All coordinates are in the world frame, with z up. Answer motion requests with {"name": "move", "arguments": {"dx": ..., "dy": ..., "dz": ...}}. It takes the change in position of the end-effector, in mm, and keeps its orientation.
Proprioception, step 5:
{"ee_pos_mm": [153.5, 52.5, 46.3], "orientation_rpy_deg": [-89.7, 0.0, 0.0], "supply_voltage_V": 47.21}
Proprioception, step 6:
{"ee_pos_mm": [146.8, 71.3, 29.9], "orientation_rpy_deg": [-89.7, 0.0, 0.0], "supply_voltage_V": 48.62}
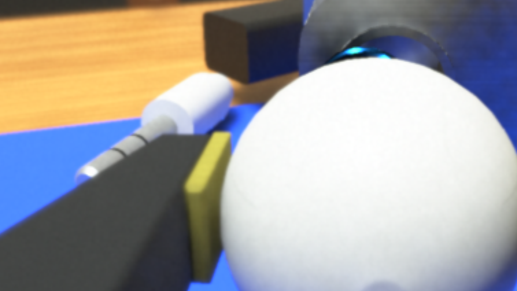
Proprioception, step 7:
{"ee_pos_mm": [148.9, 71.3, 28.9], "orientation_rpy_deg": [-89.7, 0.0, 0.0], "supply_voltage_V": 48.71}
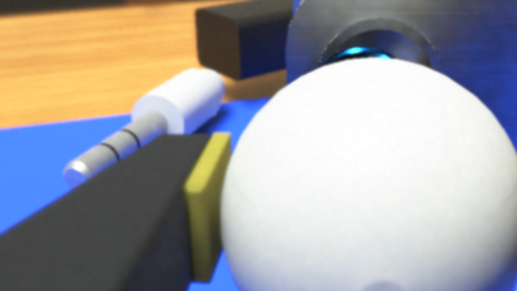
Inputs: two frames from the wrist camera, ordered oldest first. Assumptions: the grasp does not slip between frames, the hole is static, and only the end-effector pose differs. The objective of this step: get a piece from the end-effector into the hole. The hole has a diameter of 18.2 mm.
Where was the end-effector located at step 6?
[146.8, 71.3, 29.9]
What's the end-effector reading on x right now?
148.9
